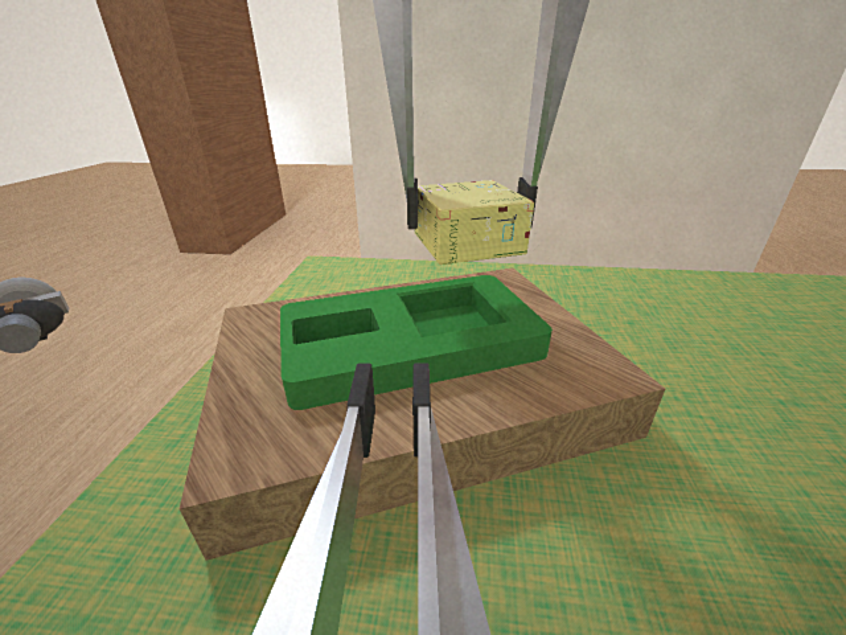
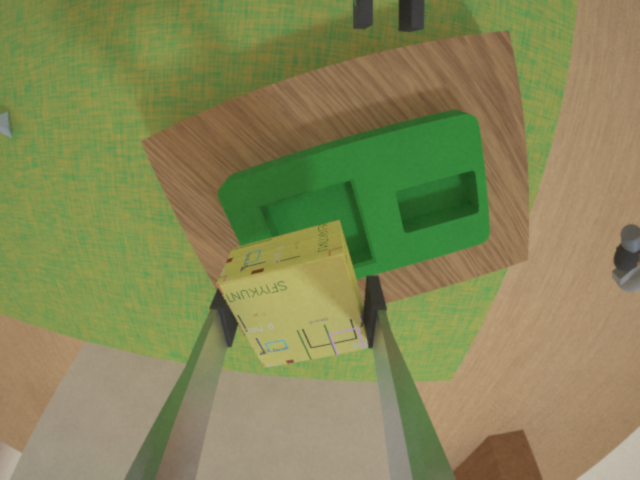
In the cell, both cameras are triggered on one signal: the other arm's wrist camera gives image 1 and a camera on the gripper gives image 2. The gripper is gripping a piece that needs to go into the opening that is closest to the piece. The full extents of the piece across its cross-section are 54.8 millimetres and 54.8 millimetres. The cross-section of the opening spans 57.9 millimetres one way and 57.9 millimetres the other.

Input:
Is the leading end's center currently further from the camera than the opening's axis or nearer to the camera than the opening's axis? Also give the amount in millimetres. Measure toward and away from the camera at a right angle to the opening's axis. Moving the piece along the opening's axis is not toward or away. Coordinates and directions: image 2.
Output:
further, 1.5 mm

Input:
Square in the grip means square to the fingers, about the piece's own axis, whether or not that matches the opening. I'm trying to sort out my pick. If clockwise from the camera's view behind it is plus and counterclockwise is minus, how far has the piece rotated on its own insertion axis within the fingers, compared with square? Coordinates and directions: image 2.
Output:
-16°

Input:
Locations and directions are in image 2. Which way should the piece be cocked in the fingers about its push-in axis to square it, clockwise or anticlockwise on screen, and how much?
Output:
clockwise, 16°

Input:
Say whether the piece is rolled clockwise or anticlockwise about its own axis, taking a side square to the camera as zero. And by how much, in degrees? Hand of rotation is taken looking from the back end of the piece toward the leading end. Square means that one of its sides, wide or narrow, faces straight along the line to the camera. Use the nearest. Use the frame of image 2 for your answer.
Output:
anticlockwise, 22°

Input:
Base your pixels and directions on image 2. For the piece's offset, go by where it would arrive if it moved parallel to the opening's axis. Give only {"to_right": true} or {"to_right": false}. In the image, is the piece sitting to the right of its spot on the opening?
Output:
{"to_right": false}
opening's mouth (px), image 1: [450, 306]
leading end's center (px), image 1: [466, 243]
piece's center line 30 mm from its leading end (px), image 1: [469, 195]
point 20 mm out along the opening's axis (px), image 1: [451, 280]
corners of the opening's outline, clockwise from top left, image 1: [400, 294], [472, 283], [508, 320], [423, 335]
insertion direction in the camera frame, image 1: [0.01, 0.86, 0.51]
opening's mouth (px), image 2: [318, 236]
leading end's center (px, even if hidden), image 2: [301, 279]
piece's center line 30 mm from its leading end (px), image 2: [298, 317]
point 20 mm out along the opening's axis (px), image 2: [318, 252]
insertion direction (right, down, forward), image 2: [0.00, -0.48, 0.88]
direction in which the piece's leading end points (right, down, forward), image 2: [0.00, -0.47, 0.88]
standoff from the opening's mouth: 45.1 mm
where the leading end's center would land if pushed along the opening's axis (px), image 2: [304, 237]
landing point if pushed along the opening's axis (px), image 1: [463, 305]
